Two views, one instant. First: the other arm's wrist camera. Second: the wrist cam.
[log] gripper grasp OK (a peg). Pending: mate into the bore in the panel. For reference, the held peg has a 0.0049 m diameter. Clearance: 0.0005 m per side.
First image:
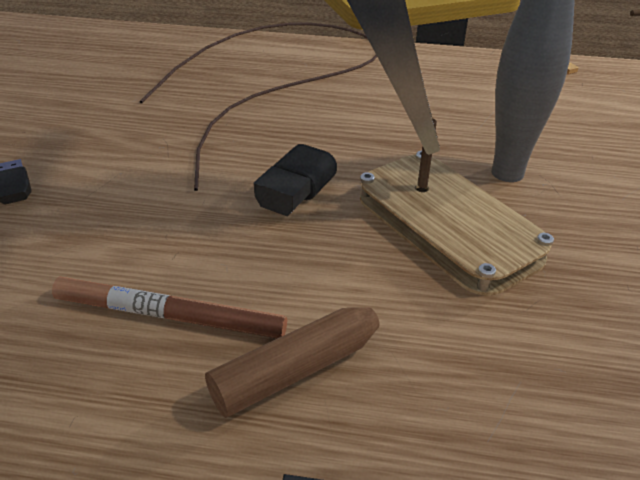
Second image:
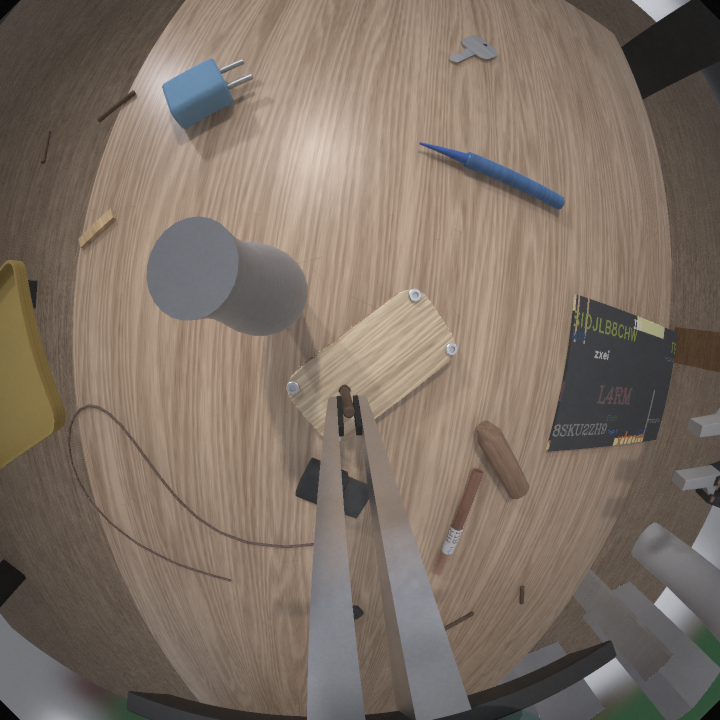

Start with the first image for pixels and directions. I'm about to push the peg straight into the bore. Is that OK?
Yes. It's lined up and straight, so guide it straight in.
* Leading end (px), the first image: (422, 186)
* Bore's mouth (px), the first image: (422, 188)
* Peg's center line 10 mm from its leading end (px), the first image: (424, 168)
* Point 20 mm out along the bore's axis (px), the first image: (426, 152)
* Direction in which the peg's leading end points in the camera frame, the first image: [-0.01, 0.77, 0.64]
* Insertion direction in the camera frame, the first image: [-0.01, 0.77, 0.64]
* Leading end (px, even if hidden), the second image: (344, 391)
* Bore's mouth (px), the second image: (344, 391)
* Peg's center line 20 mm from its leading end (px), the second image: (346, 402)
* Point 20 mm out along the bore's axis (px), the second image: (347, 401)
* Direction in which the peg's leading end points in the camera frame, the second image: [-0.10, -0.15, 0.98]
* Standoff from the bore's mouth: 0.12 cm
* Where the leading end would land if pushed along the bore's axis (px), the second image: (344, 390)
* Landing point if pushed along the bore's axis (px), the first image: (422, 188)
